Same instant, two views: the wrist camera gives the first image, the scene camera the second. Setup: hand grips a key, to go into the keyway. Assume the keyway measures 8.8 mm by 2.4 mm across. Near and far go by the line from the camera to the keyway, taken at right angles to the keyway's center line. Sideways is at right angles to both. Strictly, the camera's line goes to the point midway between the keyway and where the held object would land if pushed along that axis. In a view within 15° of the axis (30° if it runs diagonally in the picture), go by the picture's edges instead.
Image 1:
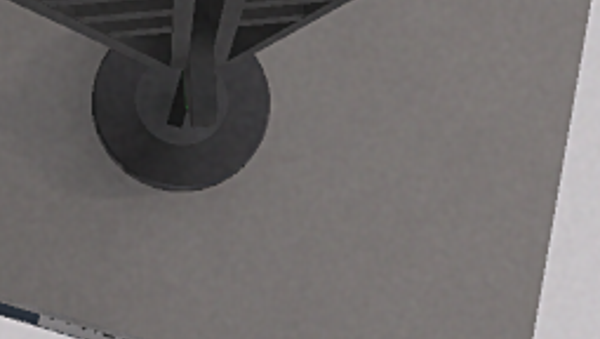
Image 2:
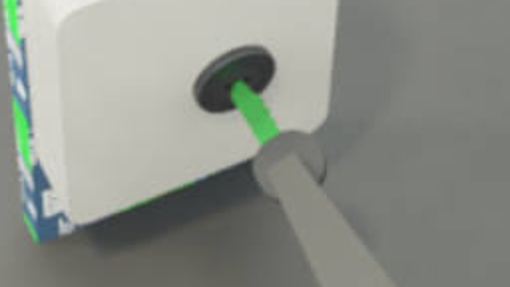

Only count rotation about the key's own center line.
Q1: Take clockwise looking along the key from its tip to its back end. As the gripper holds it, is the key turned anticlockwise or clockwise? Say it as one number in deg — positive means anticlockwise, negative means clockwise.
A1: 0
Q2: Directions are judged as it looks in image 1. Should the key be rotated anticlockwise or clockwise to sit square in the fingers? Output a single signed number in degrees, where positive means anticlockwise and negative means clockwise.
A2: 0
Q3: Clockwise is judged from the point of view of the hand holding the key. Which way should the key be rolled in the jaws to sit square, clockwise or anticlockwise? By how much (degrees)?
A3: 0°
